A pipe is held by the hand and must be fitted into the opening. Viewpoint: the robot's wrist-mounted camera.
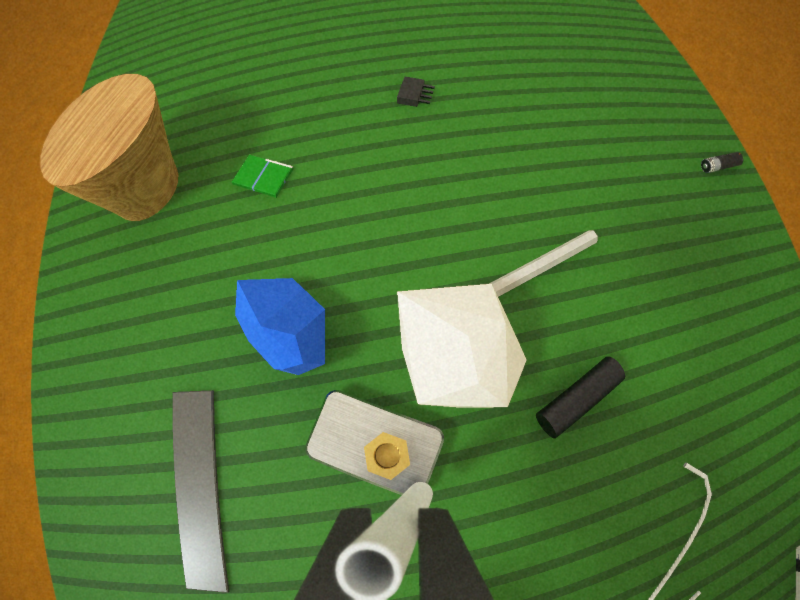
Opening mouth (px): (386, 455)

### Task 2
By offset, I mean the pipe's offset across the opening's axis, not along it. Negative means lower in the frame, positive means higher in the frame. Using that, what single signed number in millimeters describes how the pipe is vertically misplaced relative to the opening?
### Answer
-15.5 mm

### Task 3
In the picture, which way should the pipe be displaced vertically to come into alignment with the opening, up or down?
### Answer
Up
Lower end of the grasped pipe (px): (420, 493)
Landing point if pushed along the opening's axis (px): (419, 491)
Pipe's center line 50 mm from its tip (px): (409, 511)
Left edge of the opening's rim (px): (374, 455)
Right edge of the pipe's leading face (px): (432, 493)
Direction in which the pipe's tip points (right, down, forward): [0.11, 0.33, 0.94]
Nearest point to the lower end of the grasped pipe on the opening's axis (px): (386, 456)

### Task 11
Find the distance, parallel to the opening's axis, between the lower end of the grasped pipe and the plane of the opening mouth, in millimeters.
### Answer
Can't tell exactly when looking along the axis: probably 8 to 28 mm. A side view would help.

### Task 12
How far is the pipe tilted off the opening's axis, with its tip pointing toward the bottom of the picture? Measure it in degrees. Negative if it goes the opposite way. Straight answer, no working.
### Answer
0

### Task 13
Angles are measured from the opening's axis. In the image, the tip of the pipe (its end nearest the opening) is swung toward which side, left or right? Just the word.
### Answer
right

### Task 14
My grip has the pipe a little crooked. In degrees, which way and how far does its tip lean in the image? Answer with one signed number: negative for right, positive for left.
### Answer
-6°

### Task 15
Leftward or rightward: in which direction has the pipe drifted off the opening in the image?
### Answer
Rightward
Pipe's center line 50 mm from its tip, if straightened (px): (428, 511)
